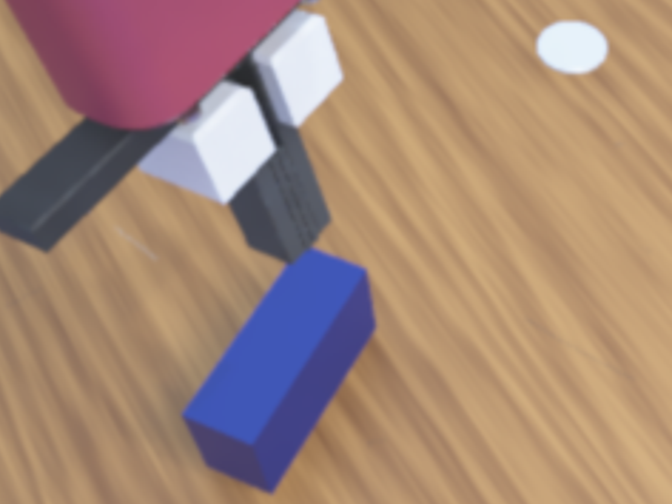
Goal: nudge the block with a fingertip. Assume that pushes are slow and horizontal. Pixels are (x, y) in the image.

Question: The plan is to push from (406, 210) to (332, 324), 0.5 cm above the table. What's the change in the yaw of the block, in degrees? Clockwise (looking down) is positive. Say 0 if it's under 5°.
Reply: 0
